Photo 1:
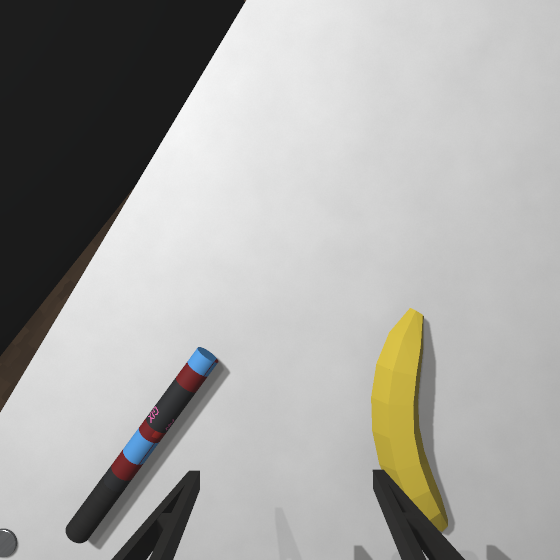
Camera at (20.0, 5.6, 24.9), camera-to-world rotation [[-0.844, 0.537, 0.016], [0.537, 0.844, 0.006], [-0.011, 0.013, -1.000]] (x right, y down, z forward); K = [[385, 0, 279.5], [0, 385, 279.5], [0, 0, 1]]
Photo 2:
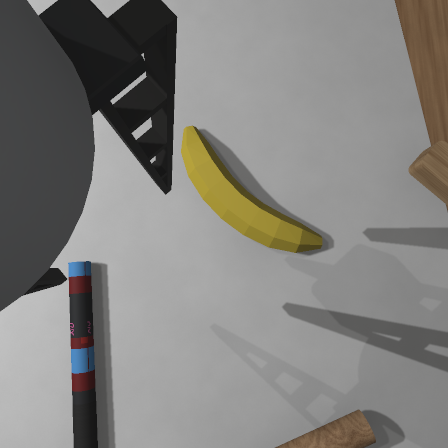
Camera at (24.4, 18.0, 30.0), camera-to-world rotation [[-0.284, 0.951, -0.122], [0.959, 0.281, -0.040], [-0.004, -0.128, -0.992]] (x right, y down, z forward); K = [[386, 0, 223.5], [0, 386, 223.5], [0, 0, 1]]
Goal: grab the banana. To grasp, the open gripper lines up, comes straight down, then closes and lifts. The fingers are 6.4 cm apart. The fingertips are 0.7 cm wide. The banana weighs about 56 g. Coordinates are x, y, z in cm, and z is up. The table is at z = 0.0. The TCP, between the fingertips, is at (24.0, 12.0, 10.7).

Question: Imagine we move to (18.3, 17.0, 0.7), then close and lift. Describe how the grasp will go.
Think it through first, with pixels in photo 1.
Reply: Open fingertips: (353, 414) and (455, 414)
Their height above the table: 0.7 cm
Way in: clear.
The fingers overlap it by 1.8 cm from their tips.
Width at the pads: 2.8 cm
Once gripped, the pads press on it head-on.
Weight: about 56 g
Center of mass: (404, 426), 0.9 cm horizontally from the middle of where it's gripped
The pads can hold that.
Answer: It's held firmly, and lifts cleanly.

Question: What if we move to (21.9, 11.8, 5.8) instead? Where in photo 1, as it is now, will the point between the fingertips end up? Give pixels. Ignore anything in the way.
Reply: (319, 401)

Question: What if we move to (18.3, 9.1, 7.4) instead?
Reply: (358, 319)

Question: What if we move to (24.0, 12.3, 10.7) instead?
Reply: (290, 486)

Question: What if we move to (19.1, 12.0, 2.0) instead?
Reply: (354, 358)

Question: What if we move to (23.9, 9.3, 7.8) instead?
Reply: (255, 392)

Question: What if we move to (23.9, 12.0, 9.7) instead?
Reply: (287, 464)

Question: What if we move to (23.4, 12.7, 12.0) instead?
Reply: (312, 506)
